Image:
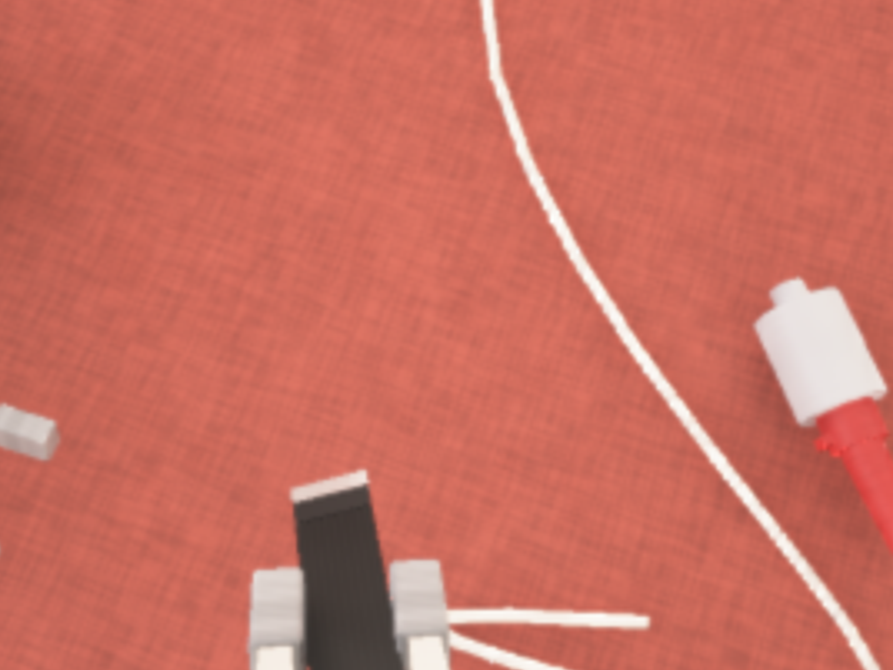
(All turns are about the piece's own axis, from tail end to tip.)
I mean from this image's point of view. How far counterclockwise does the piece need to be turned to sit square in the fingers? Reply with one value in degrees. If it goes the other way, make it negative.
-11
